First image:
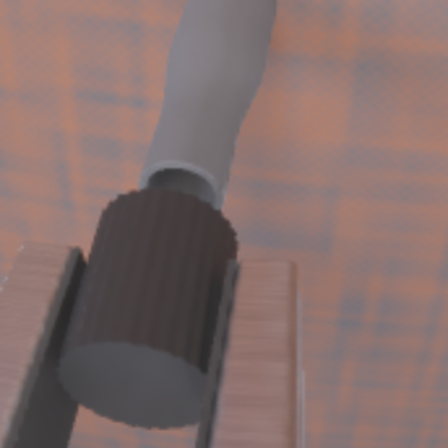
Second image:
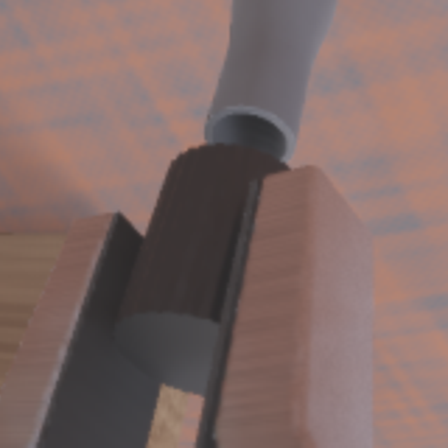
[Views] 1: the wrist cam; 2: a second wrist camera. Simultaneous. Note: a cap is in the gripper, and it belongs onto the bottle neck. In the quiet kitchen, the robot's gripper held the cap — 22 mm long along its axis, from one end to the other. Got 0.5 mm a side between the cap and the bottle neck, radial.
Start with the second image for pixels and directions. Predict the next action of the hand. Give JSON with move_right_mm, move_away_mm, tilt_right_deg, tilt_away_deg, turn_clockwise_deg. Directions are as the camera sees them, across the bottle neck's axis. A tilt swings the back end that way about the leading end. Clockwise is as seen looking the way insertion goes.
{"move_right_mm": -0.3, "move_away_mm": -0.4, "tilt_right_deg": 1, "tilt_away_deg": -2, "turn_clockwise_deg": 0}
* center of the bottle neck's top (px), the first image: (180,193)
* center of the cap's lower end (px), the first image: (168,237)
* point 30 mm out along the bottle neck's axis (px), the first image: (131,388)
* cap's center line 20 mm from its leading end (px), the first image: (140,371)
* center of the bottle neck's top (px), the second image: (249,140)
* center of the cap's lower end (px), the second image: (239,193)
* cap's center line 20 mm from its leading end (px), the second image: (200,339)
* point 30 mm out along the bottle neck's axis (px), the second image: (200,351)
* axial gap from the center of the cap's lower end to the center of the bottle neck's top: 8.1 mm
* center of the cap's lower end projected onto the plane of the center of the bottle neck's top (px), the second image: (251,143)
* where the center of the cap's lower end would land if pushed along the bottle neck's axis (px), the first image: (180,191)
